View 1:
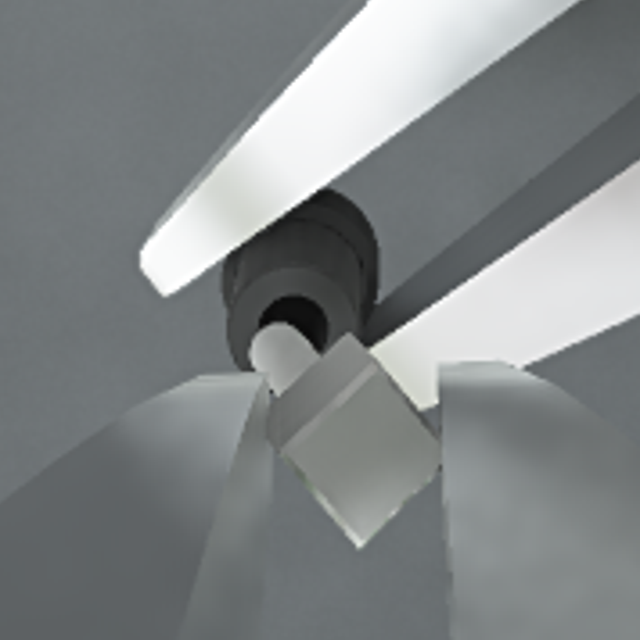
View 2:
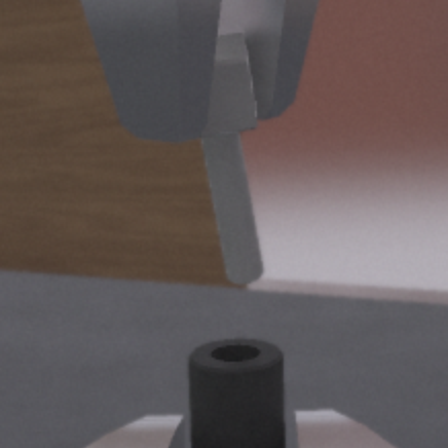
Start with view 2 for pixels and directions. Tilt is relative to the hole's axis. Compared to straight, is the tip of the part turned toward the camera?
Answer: No
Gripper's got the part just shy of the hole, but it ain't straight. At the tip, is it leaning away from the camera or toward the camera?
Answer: Away
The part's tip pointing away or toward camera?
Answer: away
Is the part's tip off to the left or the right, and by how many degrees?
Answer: The right, 8°
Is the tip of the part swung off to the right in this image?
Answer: Yes.
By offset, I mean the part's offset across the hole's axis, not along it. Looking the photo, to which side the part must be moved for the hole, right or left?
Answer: Left
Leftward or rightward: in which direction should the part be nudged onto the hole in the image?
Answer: Leftward
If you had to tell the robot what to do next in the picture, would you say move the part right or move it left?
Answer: I'd say move it left.
